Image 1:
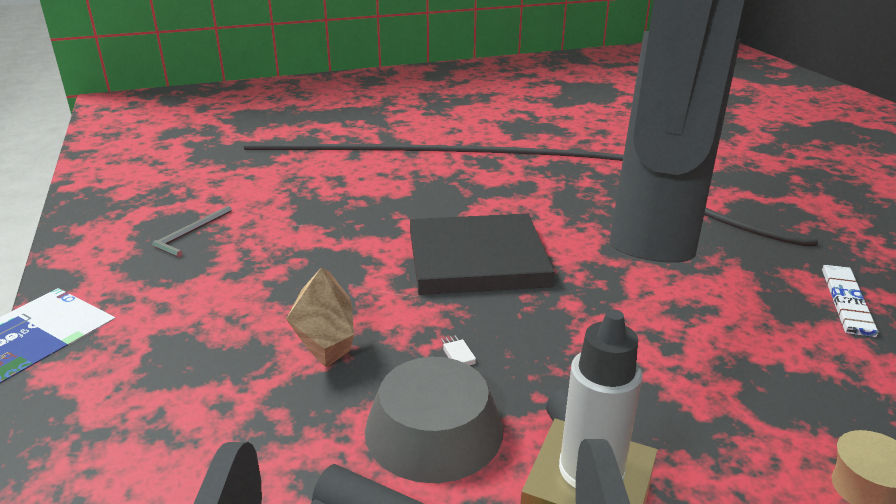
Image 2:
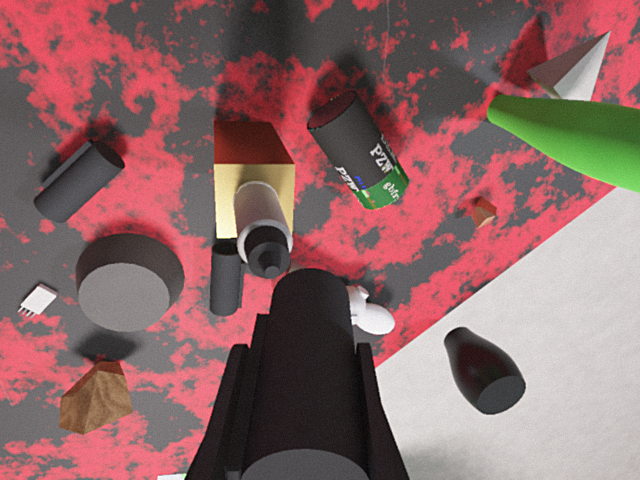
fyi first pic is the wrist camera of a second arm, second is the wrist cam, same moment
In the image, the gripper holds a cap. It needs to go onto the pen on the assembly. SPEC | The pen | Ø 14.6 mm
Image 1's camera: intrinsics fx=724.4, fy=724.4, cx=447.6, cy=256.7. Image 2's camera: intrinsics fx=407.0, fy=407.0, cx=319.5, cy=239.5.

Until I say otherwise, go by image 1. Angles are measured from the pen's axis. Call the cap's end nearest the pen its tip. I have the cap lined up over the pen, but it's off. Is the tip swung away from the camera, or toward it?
Toward the camera.

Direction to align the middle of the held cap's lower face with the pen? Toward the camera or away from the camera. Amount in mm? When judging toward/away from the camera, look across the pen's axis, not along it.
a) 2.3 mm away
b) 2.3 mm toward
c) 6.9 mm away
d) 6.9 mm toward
c
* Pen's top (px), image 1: (615, 314)
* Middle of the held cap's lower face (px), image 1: (651, 248)
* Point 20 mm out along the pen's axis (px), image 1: (625, 244)
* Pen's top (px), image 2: (272, 272)
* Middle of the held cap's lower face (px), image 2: (310, 300)
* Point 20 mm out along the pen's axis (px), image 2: (282, 314)
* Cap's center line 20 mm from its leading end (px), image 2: (308, 360)
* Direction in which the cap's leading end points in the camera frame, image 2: [0.00, -0.47, 0.88]
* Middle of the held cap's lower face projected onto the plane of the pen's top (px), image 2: (293, 251)
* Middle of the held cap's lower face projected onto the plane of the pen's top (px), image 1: (636, 334)

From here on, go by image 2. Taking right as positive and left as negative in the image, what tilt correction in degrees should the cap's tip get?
-13°

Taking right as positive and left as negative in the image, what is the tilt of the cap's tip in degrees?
13°
